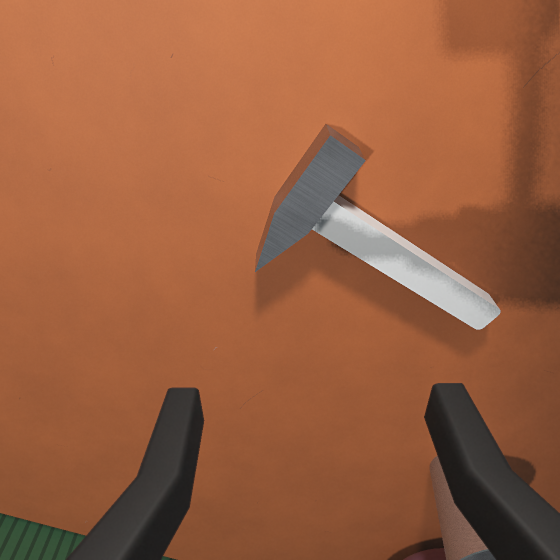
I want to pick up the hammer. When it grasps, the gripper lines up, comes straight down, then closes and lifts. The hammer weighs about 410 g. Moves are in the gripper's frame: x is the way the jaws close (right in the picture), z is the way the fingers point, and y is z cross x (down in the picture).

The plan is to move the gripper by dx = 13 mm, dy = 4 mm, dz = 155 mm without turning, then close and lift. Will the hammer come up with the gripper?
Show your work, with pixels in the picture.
Open fingertips: (259, 207) and (373, 205)
Their height above the table: 16 mm
Way in: clear.
The fingers overlap it by 9 mm from their tips.
Width at the pads: 53 mm
Once gripped, the pads press on it about 35° from head-on.
Weight: about 410 g
Center of mass: (316, 202), 5 mm horizontally from the middle of where it's gripped
The pads can hold that.
Answer: Yes.
